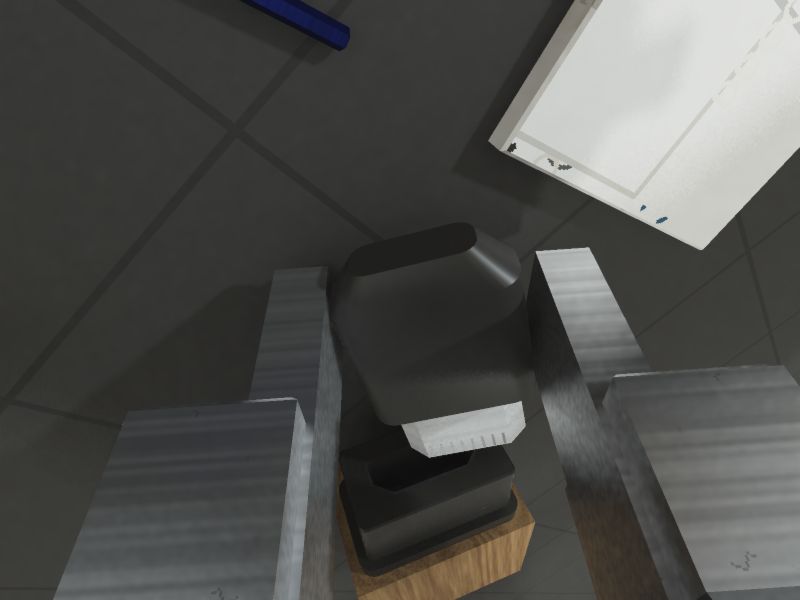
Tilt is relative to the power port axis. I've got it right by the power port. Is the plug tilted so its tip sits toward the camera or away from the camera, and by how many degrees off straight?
Tip toward the camera, 2.9°
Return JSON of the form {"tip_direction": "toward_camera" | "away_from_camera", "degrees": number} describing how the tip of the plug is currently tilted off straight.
{"tip_direction": "toward_camera", "degrees": 2.9}
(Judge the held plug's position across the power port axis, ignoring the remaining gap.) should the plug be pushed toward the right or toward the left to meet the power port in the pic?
toward the left
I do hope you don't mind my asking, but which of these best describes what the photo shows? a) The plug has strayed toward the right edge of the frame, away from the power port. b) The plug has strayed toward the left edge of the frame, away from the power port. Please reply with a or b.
a
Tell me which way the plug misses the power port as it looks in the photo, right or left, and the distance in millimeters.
Right, 8.9 millimeters
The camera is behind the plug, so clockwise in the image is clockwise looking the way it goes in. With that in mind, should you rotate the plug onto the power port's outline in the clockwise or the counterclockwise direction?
Rotate it in the counterclockwise direction.
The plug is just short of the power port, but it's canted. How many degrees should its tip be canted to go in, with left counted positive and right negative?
+11.7°
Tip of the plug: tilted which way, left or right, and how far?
11.7° to the right
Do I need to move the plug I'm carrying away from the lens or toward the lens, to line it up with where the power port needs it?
I need to move it toward the lens.
